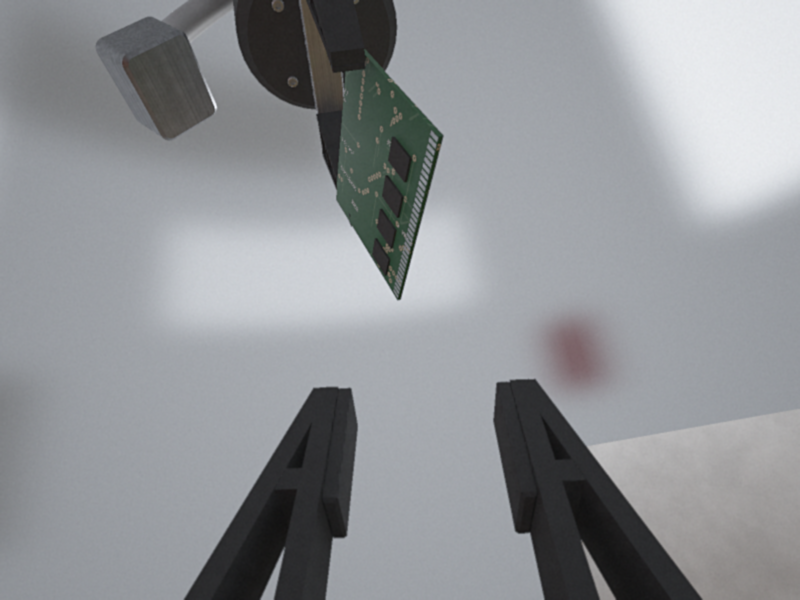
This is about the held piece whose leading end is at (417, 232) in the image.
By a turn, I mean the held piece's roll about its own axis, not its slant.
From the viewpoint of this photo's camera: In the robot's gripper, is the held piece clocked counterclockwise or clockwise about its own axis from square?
clockwise
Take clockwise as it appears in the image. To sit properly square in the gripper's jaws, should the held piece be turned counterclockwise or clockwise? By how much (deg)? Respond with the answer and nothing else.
counterclockwise, 11°
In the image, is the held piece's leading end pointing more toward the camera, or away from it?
toward
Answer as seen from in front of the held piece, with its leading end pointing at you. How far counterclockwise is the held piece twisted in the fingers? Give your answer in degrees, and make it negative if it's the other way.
-11
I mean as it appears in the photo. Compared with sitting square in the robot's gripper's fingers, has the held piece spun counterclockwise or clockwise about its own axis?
clockwise
